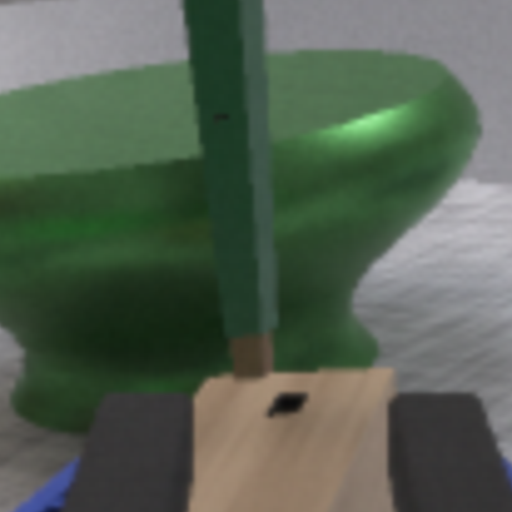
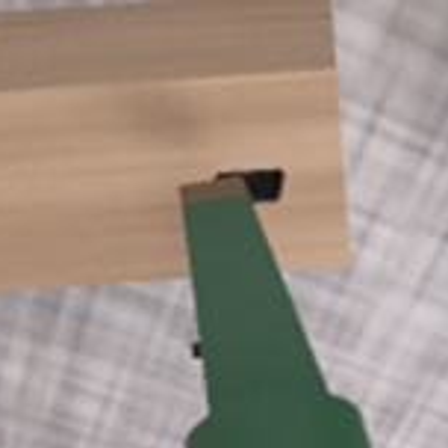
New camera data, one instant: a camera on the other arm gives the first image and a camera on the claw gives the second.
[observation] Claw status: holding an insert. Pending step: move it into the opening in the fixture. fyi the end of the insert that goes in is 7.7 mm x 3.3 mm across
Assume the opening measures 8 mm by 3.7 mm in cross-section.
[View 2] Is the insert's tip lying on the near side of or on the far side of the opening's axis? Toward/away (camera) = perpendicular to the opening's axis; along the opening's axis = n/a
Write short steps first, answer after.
View 2: tip at (212, 193), opening at (251, 187)
View 1: tip at (255, 375), opening at (288, 403)
Let g be the gap along the axis, d the offset away from view 2's camera, and s the offset to the right in view 2
s ≈ -4.6 mm
In view 2 it looks 1.0 mm out along the axis: 0.46 g + 0.89 d + 0.03 s = 1.0
In view 1 it looks 3.9 mm out along the axis: 0.94 g - 0.14 d + 0.3 s = 3.9
Solving: g = 5.4 mm, d = -1.5 mm
Final answer: Near side

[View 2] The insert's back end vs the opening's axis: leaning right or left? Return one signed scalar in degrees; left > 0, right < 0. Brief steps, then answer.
Tip at (212, 193)
30 mm back along its center line: (249, 339)
If it were straight, that would be at (204, 341)
The difference has a component of 45.2 px right
At about 9.71 px/mm, that's 45.2 / 9.71 = 4.7 mm
Its back end leans asin(4.7 / 30) = 9° that way, so its tip points left
Final answer: -9

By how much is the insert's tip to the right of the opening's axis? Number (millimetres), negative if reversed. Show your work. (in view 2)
Tip at (212, 193), opening at (251, 187)
Gap along the axis ≈ 5.4 mm
Pushed straight in, it lands at (213, 170)
Its miss has a component of 38.8 px left
Scale that way ≈ 8.35 px/mm
Offset = 38.8 / 8.35 = 4.6 mm
Final answer: -4.6

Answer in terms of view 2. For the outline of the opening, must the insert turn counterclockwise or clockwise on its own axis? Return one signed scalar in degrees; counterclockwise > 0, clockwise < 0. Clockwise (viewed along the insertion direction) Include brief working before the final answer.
Across its tip, its midline runs from (180, 198) to (243, 188)
Matched to the opening, that would run from (180, 198) to (243, 188)
So it's rolled about 0°
Final answer: 0
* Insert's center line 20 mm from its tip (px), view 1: (241, 205)
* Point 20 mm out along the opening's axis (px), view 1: (266, 244)
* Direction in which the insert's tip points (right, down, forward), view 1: [0.08, 0.97, 0.22]
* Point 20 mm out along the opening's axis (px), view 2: (250, 277)
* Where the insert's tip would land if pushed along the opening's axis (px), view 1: (261, 417)

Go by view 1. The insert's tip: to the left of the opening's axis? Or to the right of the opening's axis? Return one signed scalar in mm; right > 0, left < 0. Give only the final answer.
-3.4

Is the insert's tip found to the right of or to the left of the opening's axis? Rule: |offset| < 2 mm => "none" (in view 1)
Left
